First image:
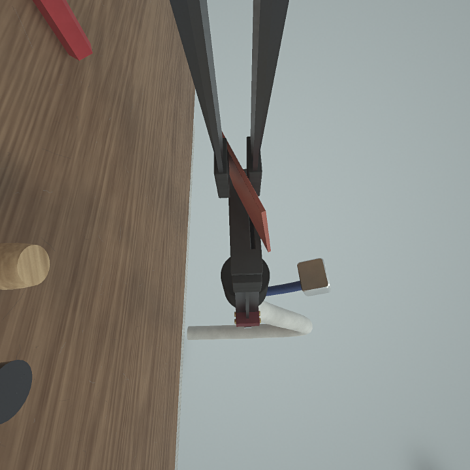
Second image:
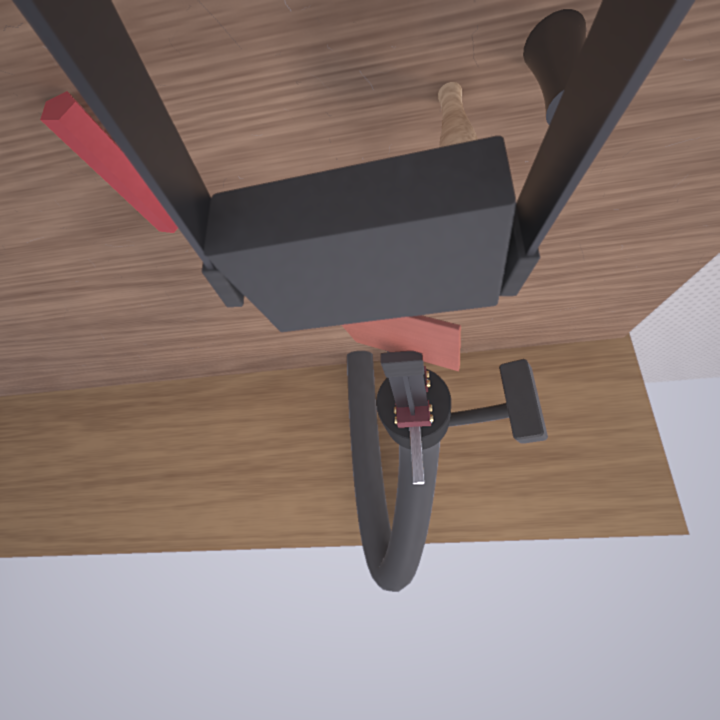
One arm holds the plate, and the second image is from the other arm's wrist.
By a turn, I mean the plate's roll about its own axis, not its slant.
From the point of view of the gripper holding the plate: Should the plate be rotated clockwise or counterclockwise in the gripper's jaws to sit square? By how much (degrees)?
Clockwise, 22°
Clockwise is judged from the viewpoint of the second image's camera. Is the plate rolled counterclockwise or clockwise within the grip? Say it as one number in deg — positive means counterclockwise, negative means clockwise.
-22
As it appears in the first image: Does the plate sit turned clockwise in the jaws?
No
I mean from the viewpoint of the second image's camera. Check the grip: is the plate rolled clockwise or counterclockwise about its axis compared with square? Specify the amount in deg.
Clockwise, 22°
